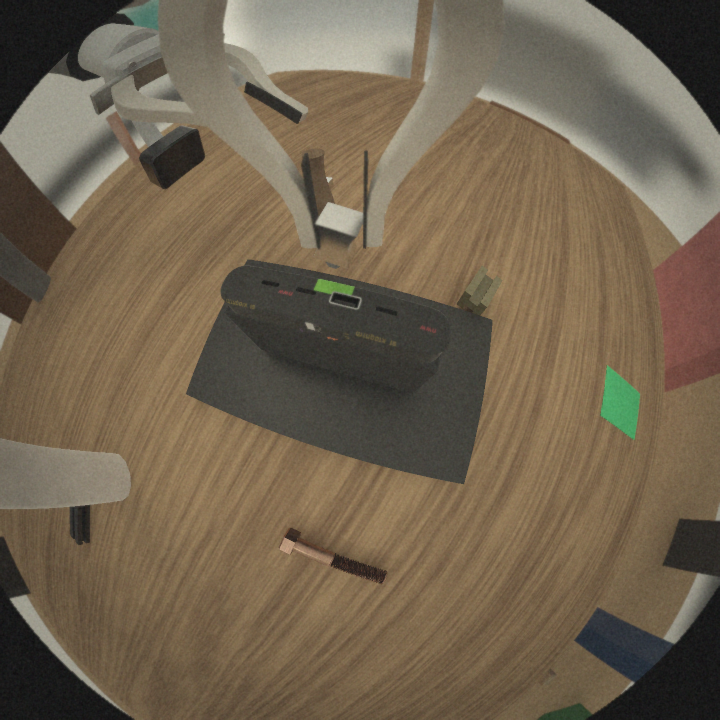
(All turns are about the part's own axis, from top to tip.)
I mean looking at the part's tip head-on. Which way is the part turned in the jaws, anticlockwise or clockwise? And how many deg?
anticlockwise, 17 deg
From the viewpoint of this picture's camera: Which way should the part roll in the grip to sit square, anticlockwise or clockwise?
anticlockwise
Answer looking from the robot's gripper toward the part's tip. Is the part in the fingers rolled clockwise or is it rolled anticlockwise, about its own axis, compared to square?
clockwise
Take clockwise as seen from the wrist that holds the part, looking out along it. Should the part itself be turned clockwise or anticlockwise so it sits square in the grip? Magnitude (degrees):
anticlockwise, 17 deg
